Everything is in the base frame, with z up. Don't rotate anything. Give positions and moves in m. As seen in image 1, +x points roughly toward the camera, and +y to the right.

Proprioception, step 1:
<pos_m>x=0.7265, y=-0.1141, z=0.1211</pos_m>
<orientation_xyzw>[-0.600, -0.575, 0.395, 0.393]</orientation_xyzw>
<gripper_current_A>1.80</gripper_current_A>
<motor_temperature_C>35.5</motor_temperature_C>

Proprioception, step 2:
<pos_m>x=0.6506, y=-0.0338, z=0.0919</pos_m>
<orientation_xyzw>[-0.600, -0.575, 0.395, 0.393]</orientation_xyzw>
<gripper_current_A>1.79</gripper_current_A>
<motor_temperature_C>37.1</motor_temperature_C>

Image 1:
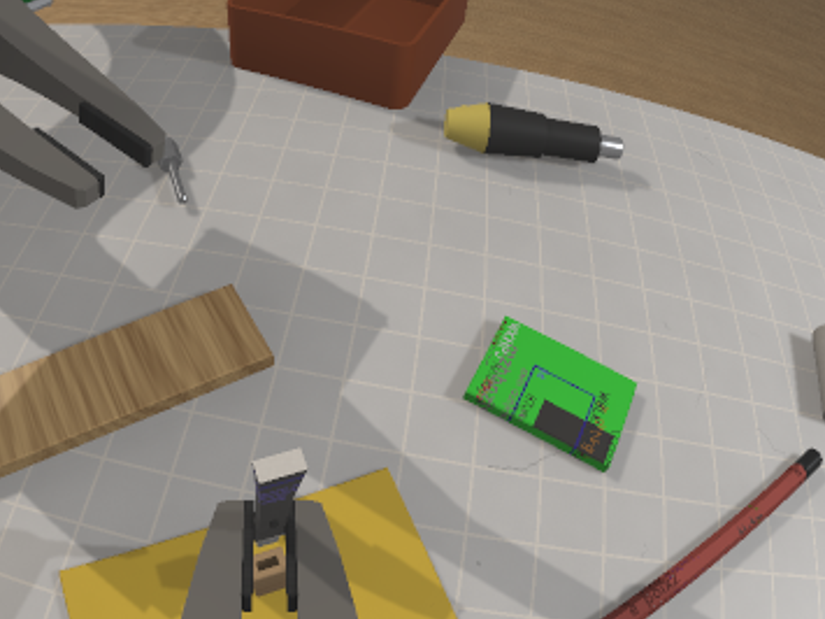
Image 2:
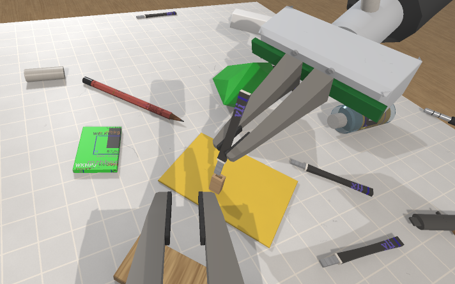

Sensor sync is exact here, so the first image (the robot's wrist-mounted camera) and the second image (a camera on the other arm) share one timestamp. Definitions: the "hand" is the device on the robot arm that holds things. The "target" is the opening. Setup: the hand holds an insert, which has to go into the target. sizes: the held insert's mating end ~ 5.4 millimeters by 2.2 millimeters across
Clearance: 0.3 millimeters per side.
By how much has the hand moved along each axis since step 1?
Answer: x=-0.0759, y=0.0803, z=-0.0292
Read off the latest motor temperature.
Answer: 37.1 C
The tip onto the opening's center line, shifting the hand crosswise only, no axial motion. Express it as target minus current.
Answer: x=0.0042, y=0.0000, z=0.0000
